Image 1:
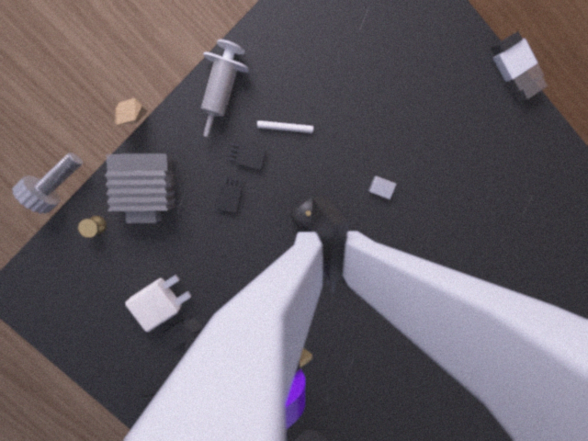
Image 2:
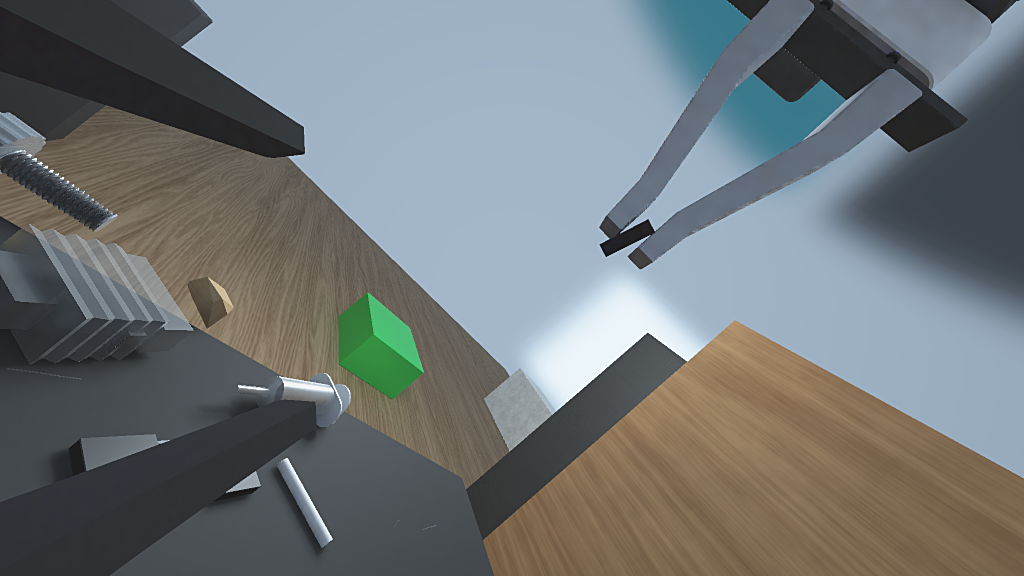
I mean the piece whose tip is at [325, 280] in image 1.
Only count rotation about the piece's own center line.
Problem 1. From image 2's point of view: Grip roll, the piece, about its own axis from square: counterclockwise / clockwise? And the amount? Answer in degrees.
Clockwise, 16 degrees

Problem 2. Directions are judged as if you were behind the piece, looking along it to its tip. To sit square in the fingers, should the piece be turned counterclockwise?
No

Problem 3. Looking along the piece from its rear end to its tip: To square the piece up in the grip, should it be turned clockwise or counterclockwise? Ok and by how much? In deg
Clockwise, 16 degrees
